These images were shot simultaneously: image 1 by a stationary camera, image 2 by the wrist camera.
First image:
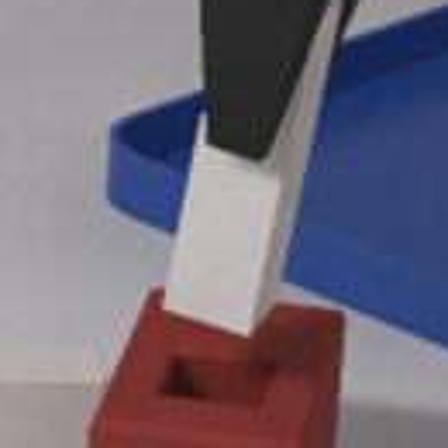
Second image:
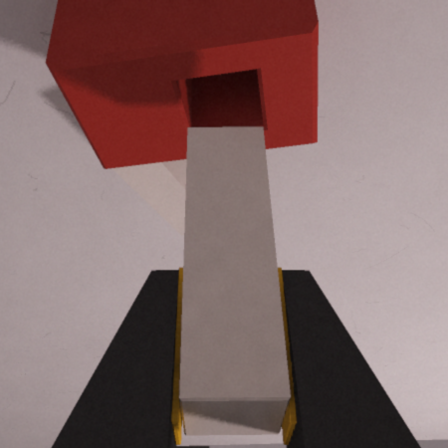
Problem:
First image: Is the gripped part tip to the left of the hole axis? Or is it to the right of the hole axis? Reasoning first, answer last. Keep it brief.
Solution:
Tip at (219, 306), hole at (218, 377)
Gap along the axis ≈ 15.3 mm
Pushed straight in, it lands at (214, 376)
Its miss has a component of 4.1 px left
Scale that way ≈ 5.07 px/mm
Offset = 4.1 / 5.07 = 0.8 mm
Answer: Left
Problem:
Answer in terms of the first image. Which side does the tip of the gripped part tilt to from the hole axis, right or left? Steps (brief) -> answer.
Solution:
Tip at (219, 306)
30 mm back along its center line: (248, 169)
If it were straight, that would be at (229, 165)
The difference has a component of 19.3 px right
At about 5.2 px/mm, that's 19.3 / 5.2 = 3.7 mm
Its back end leans asin(3.7 / 30) = 7° that way, so its tip points left
Answer: Left
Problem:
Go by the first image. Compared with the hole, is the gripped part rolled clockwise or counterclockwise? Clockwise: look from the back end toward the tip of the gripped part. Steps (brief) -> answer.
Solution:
Across its tip, its midline runs from (177, 293) to (262, 320)
Matched to the hole, that would run from (175, 296) to (263, 317)
So it's rolled about 9° clockwise
Answer: Clockwise
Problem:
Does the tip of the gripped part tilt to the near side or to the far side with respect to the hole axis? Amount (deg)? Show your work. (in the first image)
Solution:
Tip at (219, 306)
30 mm back along its center line: (248, 169)
If it were straight, that would be at (229, 165)
The difference has a component of 1.4 px to the near side
At about 1.99 px/mm, that's 1.4 / 1.99 = 0.7 mm
Its back end leans asin(0.7 / 30) = 1° that way, so its tip points to the far side
Answer: 1° to the far side
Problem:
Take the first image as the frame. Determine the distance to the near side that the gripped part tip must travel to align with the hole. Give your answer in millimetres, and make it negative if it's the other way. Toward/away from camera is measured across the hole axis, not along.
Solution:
0.0
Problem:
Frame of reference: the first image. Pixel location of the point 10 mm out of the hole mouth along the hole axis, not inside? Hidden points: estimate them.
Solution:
(221, 331)
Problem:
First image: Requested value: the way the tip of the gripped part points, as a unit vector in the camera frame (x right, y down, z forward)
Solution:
[-0.21, 0.90, 0.37]
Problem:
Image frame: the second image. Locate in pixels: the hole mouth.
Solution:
(222, 106)
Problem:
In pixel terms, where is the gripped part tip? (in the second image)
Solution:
(224, 153)
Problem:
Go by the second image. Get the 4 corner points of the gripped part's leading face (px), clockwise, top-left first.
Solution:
(187, 126), (263, 125), (258, 178), (190, 179)
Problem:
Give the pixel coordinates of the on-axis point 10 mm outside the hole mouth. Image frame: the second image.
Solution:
(223, 135)
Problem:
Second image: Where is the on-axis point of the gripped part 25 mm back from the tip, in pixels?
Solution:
(227, 232)
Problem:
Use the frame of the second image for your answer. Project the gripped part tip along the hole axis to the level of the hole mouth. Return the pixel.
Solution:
(222, 108)
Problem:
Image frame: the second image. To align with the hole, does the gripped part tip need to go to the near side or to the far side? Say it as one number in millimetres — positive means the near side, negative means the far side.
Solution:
0.8
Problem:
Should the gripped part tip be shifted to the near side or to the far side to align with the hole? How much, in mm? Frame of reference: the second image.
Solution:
0.8 mm to the near side
